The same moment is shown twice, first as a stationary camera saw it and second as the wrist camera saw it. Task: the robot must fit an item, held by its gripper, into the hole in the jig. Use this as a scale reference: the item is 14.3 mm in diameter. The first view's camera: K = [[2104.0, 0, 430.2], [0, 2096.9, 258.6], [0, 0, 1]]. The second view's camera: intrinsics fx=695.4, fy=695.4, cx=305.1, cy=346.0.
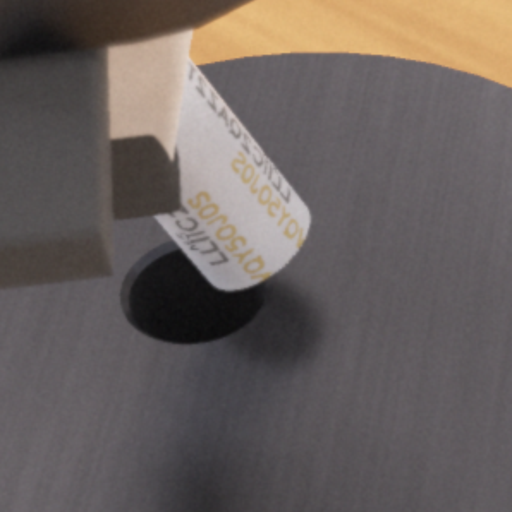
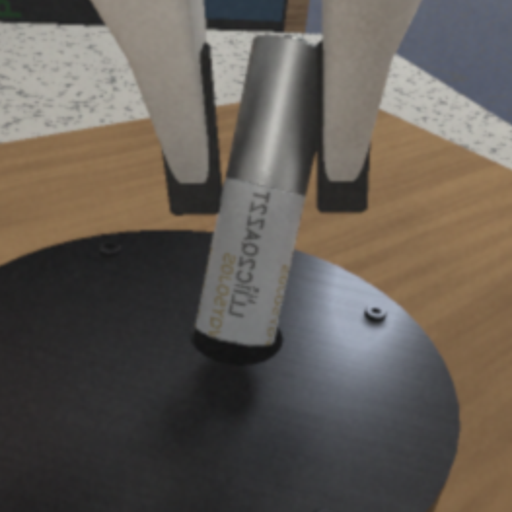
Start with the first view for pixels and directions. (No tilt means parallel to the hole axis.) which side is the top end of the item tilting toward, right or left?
left

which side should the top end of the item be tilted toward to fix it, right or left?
right

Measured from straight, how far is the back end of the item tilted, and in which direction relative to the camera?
9°, away from the camera

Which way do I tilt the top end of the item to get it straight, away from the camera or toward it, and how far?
Toward the camera, 9 degrees

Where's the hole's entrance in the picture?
[196, 288]

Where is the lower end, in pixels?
[259, 245]

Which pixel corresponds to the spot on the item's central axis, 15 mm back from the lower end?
[188, 159]

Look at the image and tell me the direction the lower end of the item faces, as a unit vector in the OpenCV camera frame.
[0.49, 0.65, 0.58]

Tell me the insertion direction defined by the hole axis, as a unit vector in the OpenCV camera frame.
[0.06, 0.70, 0.71]

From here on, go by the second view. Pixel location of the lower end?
[234, 335]

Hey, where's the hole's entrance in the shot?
[236, 335]

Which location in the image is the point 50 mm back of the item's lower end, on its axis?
[295, 47]

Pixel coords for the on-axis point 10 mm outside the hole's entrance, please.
[241, 292]

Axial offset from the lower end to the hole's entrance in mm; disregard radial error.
6.2 mm

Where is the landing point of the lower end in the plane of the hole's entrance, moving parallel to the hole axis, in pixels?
[231, 361]

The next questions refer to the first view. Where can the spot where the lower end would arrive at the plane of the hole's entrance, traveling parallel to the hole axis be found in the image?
[265, 282]

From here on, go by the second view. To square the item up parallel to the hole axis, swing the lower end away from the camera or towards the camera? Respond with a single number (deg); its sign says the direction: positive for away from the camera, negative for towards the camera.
26
